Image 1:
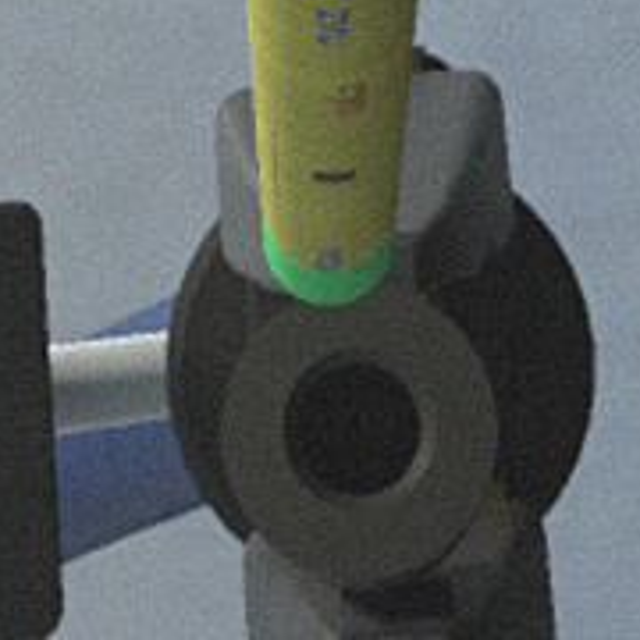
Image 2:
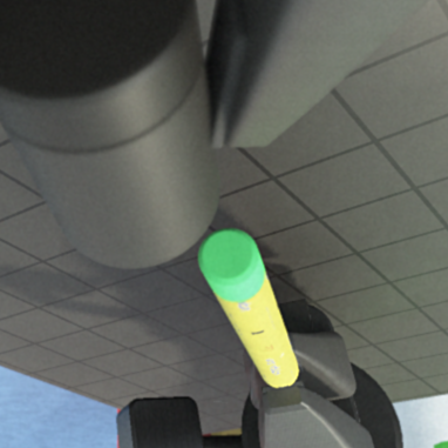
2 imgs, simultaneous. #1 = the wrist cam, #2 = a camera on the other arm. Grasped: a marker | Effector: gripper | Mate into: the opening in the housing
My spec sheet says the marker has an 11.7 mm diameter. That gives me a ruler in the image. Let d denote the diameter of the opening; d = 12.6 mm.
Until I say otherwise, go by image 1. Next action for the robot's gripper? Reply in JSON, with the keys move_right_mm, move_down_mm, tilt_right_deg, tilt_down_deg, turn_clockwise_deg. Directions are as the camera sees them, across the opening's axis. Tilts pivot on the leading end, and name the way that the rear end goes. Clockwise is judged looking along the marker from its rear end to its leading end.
{"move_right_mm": 2.1, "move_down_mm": 13.3, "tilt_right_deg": -2, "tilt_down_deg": 6, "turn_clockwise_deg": 0}
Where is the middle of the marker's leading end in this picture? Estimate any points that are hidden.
(329, 241)
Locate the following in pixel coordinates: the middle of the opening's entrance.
(359, 427)
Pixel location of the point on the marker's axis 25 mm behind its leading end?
(330, 152)
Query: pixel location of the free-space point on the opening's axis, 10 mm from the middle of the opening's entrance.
(356, 417)
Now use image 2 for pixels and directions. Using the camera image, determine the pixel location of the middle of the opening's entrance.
(135, 189)
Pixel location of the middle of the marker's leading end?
(227, 254)
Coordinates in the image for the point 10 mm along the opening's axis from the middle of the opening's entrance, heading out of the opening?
(144, 216)
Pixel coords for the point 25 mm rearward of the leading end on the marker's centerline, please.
(244, 293)
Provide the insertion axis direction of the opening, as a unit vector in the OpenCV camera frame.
[-0.20, -0.57, -0.80]
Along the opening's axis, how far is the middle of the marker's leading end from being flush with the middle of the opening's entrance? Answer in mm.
27.7 mm
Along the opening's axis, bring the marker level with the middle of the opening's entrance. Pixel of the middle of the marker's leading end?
(217, 185)
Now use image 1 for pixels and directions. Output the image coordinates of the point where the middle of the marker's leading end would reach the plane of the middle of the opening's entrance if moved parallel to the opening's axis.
(338, 289)
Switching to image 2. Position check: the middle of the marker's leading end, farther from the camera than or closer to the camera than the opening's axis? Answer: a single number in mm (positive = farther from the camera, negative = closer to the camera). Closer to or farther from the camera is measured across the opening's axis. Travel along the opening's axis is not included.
-2.7
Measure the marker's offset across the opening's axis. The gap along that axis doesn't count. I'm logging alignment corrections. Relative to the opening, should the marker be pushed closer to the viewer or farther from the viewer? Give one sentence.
It should be pushed farther from the viewer.
